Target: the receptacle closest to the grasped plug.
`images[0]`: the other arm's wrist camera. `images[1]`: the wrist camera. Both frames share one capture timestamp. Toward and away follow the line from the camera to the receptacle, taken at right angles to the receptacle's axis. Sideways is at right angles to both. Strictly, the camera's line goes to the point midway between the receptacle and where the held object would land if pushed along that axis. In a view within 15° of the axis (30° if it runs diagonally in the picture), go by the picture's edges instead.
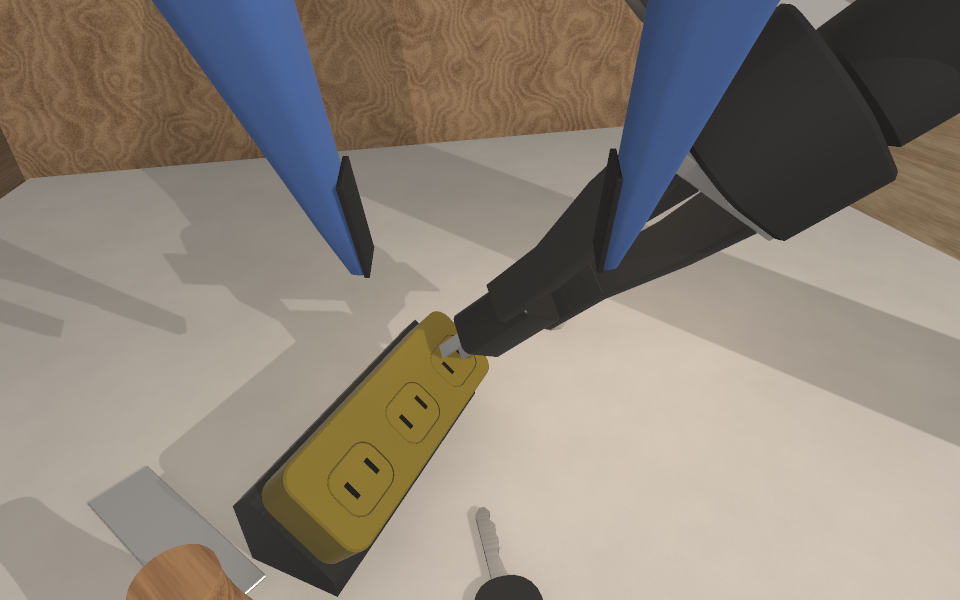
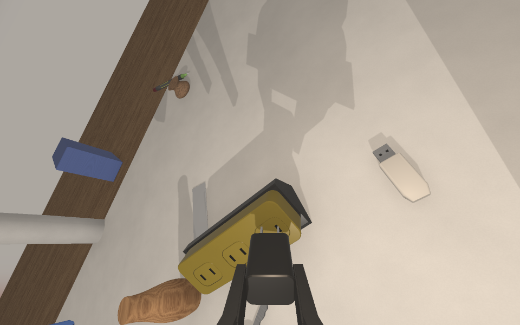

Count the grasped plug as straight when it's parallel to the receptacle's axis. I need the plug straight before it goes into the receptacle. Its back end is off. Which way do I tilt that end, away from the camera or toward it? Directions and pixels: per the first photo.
Toward the camera.
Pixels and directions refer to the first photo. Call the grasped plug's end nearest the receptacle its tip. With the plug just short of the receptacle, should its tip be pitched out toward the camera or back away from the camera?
Back away from the camera
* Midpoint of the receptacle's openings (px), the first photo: (454, 360)
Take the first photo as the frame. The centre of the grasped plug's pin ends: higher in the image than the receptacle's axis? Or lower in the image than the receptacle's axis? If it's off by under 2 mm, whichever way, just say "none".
Higher
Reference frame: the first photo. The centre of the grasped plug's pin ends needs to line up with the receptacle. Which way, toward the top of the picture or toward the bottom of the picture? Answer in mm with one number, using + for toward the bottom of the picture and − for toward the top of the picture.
3.5
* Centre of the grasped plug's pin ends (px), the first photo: (450, 353)
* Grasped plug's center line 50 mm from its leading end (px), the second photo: (270, 283)
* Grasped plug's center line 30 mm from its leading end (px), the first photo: (495, 324)
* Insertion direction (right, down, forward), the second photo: [0.17, -0.28, 0.94]
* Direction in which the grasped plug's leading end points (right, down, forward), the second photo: [0.04, -0.28, 0.96]
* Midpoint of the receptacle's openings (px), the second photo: (272, 232)
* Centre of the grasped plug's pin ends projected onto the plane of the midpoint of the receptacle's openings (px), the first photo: (449, 354)
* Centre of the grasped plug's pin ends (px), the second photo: (269, 229)
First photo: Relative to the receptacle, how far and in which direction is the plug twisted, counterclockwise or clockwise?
It's twisted 39.0° clockwise.
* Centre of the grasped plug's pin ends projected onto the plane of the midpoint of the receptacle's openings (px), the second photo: (269, 229)
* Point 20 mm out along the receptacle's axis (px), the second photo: (268, 249)
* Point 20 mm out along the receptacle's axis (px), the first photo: (479, 341)
